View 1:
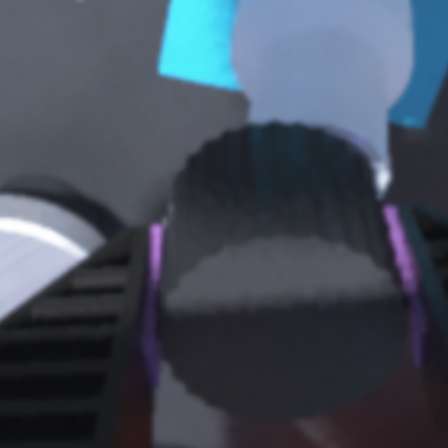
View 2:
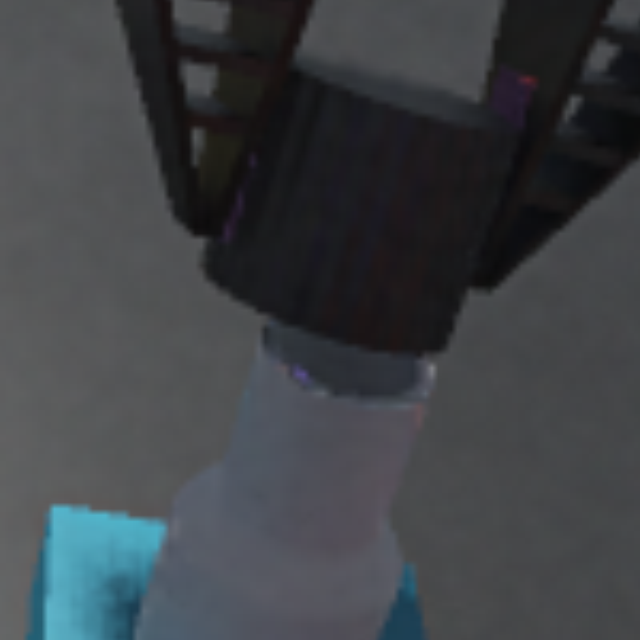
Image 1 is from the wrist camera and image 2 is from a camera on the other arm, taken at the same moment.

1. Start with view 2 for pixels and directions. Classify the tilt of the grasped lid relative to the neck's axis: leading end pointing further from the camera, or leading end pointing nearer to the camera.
nearer

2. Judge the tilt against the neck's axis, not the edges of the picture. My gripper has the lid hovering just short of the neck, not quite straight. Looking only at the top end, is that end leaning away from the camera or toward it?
Away from the camera.

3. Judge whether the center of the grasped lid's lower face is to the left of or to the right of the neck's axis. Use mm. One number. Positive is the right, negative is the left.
-4.1

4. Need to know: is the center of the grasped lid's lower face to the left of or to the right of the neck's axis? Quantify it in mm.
left, 4.1 mm

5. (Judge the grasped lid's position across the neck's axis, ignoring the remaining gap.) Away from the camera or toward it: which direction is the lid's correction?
Away from the camera.

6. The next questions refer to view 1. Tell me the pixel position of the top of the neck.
[314, 176]

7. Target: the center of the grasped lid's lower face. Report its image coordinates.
[273, 213]

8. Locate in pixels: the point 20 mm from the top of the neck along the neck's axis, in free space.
[307, 298]

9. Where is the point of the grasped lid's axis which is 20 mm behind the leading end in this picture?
[282, 318]

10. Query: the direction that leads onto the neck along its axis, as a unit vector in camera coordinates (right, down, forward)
[0.04, -0.61, 0.80]

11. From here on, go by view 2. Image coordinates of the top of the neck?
[350, 354]

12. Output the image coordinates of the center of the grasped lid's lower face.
[324, 301]

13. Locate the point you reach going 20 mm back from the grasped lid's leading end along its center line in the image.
[385, 114]

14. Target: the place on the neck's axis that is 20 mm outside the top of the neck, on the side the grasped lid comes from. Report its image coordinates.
[404, 185]

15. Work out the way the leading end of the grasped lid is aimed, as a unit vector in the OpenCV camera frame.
[-0.23, 0.88, 0.42]

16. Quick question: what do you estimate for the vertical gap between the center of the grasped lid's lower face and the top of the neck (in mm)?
6.3 mm

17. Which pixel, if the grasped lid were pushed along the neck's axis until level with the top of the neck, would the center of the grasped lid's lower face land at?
[308, 353]

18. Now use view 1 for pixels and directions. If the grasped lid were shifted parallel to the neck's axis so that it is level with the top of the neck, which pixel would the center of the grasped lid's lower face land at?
[276, 177]

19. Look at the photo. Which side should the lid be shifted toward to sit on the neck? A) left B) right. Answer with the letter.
B

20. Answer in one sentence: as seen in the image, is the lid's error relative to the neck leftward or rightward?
Its error is leftward.
